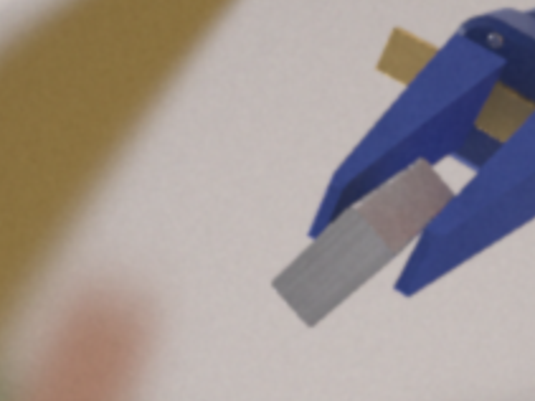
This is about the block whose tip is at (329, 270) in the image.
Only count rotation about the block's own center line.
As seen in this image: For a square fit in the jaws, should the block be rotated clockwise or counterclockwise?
counterclockwise
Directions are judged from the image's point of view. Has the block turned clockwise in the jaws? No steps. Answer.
yes
